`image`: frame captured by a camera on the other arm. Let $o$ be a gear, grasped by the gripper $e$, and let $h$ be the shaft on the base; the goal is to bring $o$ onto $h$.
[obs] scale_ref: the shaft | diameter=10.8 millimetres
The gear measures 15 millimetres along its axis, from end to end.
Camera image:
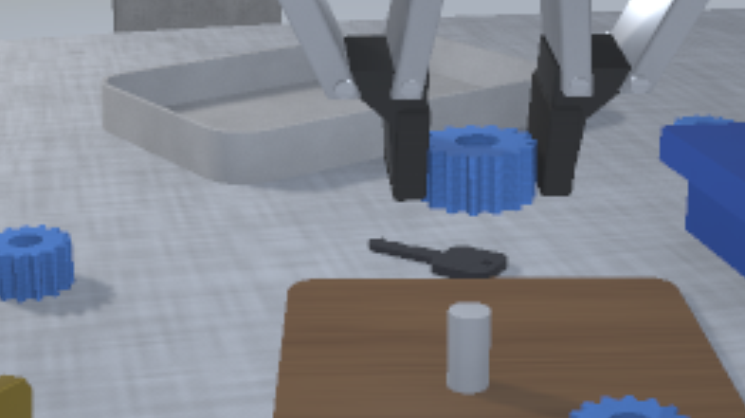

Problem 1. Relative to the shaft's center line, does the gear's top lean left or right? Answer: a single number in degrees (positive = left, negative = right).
2

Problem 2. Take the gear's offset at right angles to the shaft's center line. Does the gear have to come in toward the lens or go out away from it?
in

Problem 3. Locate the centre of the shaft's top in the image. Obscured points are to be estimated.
(469, 310)

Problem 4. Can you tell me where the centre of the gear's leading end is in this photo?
(477, 196)

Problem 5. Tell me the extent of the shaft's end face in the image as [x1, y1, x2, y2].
[448, 302, 491, 318]

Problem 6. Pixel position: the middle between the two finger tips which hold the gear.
(476, 176)

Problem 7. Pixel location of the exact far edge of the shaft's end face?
(470, 302)

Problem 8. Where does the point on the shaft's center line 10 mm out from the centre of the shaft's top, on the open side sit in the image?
(470, 273)

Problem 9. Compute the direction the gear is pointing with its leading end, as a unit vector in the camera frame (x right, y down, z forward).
[0.00, 0.94, 0.33]

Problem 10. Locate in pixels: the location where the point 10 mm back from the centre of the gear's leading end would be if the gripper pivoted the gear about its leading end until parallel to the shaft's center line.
(478, 158)

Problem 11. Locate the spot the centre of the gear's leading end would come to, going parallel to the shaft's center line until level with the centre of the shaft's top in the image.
(474, 299)
